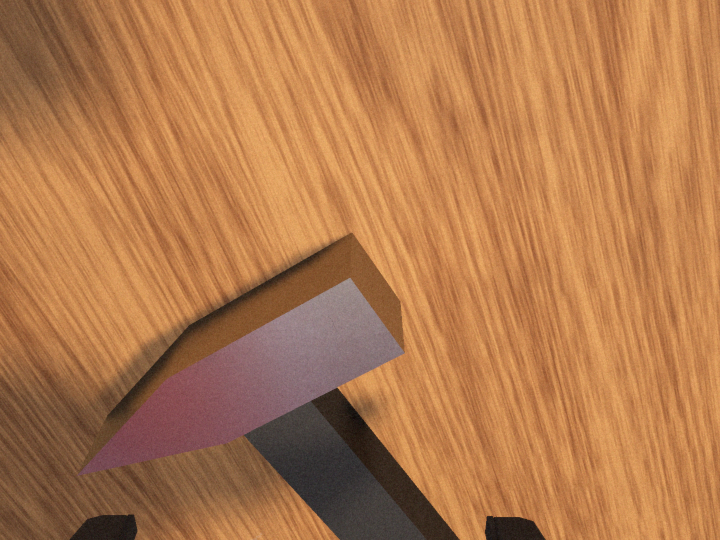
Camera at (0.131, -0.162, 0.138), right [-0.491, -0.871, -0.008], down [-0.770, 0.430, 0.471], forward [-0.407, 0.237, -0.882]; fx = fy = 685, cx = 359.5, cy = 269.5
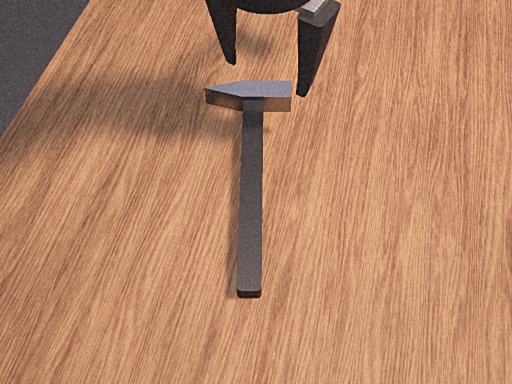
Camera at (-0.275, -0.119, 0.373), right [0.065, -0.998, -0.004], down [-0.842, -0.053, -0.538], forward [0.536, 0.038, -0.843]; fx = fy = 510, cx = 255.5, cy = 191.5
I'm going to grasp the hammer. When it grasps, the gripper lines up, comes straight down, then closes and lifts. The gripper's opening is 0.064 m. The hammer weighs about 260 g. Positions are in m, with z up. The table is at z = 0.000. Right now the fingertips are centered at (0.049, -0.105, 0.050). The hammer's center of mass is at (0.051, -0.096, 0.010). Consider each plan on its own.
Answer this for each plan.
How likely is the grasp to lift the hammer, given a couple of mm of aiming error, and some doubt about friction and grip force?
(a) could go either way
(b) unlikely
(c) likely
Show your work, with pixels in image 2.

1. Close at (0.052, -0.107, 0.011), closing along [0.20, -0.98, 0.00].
Open fingertips: (233, 109) and (301, 102)
Their height above the table: 0.011 m
Way in: clear.
The fingers overlap it by 0.010 m from their tips.
Width at the pads: 0.045 m
Once gripped, the pads press on it about 10° from head-on.
Weight: about 260 g
Center of mass: (255, 107), 0.017 m horizontally from the middle of where it's gripped
The pads can hold that.
Answer: c

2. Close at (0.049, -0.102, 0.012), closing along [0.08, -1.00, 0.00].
Open fingertips: (228, 108) and (296, 106)
Their height above the table: 0.012 m
Way in: clear.
The fingers overlap it by 0.004 m from their tips.
Width at the pads: 0.018 m
Once gripped, the pads press on it head-on.
Weight: about 260 g
Center of mass: (255, 107), 0.003 m horizontally from the middle of where it's gripped
The pads can hold that.
Answer: c
